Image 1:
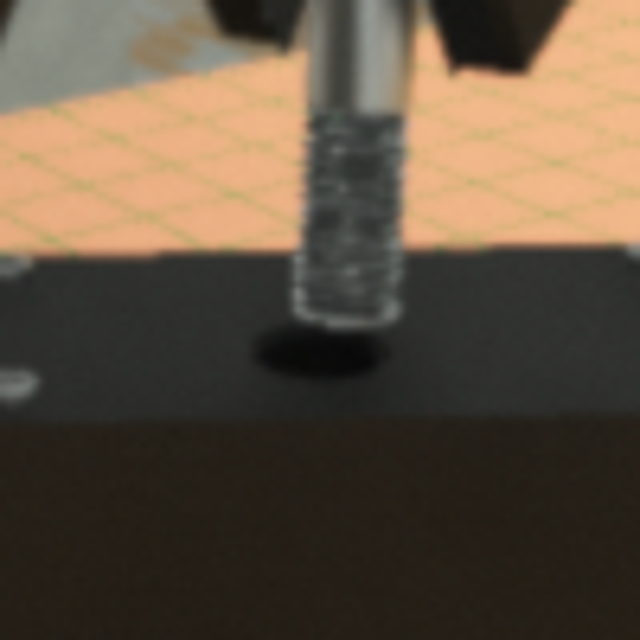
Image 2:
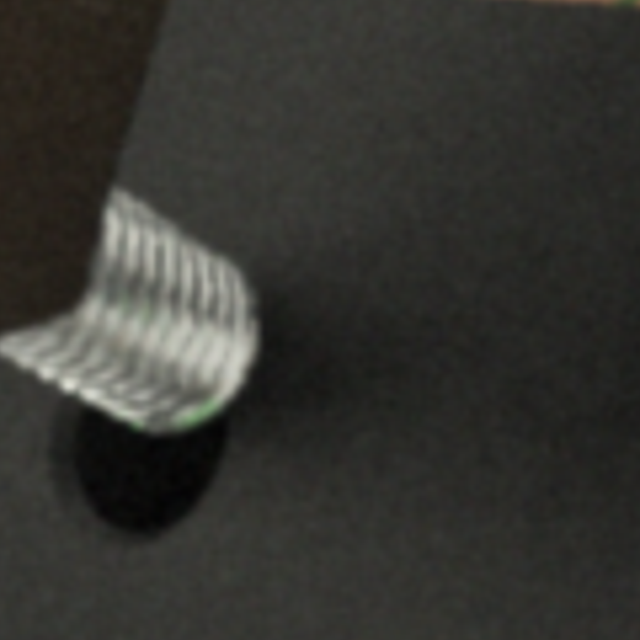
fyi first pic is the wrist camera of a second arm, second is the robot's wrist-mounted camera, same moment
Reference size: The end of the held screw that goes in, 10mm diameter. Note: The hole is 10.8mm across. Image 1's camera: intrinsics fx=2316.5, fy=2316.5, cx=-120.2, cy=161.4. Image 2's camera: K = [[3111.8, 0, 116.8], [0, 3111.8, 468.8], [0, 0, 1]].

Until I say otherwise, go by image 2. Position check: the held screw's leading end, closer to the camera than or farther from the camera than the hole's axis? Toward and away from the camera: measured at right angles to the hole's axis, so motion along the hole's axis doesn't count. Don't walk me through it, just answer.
closer

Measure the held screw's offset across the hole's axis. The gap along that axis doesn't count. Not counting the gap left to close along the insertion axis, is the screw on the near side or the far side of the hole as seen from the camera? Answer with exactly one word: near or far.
near

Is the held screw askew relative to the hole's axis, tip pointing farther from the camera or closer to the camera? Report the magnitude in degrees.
farther, 2°

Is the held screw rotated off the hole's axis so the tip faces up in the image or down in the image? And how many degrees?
down, 6°

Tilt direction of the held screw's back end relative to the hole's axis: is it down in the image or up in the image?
up
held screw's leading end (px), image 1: (345, 314)
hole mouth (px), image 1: (318, 350)
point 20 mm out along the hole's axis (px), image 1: (323, 142)
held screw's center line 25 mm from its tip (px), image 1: (361, 48)
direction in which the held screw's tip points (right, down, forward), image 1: [-0.01, 0.97, 0.24]
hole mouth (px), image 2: (138, 430)
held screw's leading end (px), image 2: (186, 344)
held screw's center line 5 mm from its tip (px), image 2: (130, 312)
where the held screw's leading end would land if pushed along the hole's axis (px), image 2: (204, 351)
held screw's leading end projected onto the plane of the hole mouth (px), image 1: (344, 329)
